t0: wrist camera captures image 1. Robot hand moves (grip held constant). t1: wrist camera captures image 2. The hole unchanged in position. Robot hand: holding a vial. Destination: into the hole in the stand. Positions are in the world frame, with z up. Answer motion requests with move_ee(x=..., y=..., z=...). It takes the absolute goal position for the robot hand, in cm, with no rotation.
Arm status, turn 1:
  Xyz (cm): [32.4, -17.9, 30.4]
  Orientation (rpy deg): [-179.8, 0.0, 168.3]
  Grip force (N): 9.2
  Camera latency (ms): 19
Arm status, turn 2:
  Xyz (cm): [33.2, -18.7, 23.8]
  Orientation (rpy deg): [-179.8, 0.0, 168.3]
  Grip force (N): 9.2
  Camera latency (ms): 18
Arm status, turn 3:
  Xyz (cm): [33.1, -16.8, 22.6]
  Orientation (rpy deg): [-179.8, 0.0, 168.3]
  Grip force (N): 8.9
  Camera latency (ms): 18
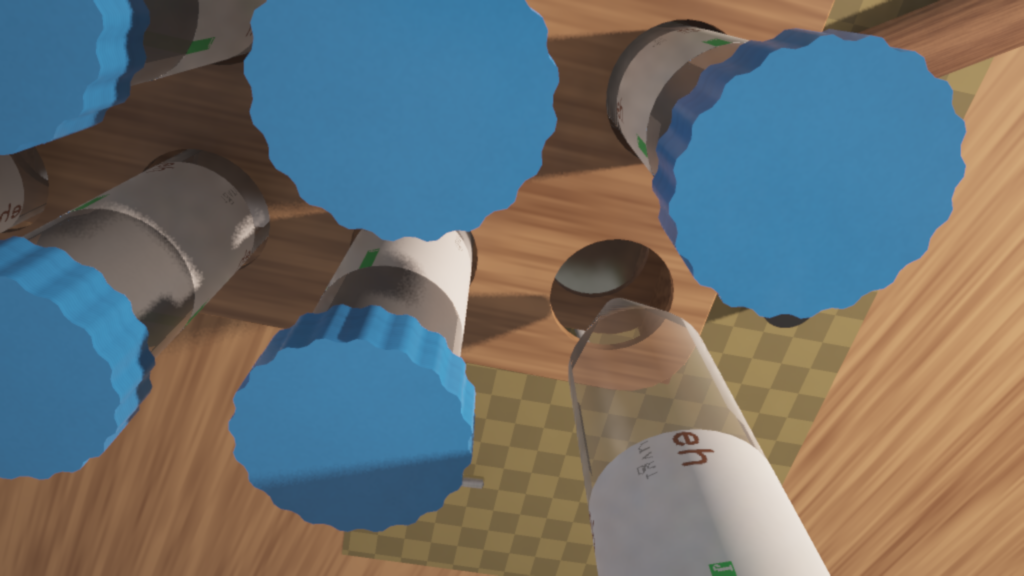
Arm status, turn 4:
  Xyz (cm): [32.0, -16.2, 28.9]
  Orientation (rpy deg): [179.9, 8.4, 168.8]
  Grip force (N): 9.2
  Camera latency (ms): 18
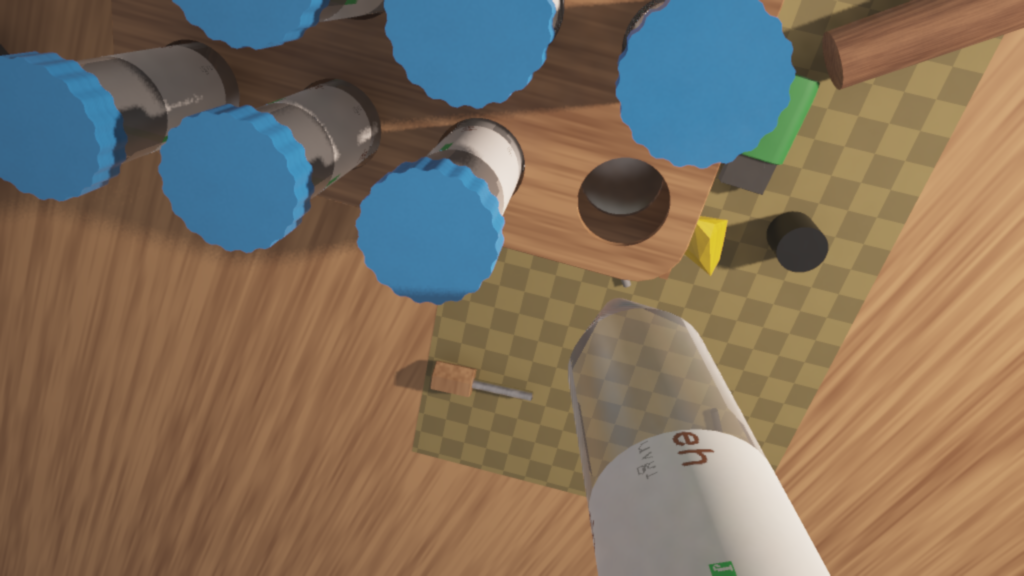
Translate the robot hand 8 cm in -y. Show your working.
Now at [32.0, -16.2, 28.9]
Move by [0.0, -8.0, 0.0]
x: 32.0 + 0.0 = 32.0
y: -16.2 - 8.0 = -24.2
z: 28.9 + 0.0 = 28.9
So: move_ee(x=32.0, y=-24.2, z=28.9)
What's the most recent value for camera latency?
18 ms
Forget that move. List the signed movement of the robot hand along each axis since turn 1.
[-0.4, 1.7, -1.5]
